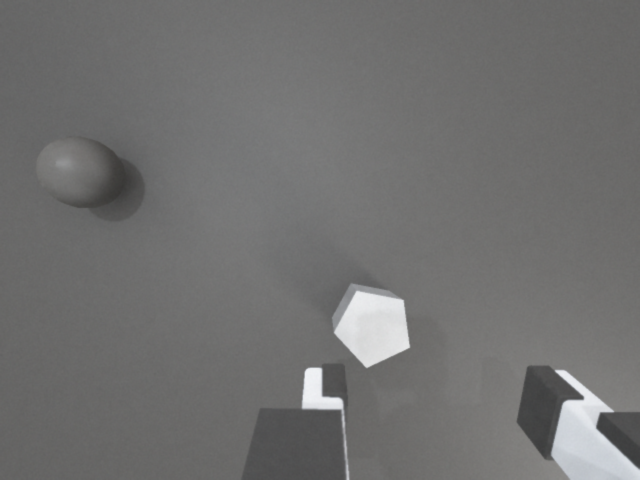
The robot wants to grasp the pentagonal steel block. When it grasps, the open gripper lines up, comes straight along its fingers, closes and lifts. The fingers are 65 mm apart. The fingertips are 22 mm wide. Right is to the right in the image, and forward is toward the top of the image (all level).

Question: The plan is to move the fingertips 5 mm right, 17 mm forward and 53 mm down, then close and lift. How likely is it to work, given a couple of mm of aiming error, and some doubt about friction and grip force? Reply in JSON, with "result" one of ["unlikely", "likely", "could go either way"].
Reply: {"result": "unlikely"}

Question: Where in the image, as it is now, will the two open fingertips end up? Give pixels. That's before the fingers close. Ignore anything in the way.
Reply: [346, 314] and [465, 315]

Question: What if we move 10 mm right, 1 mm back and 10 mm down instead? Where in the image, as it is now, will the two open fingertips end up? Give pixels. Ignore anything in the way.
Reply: [366, 384] and [528, 385]
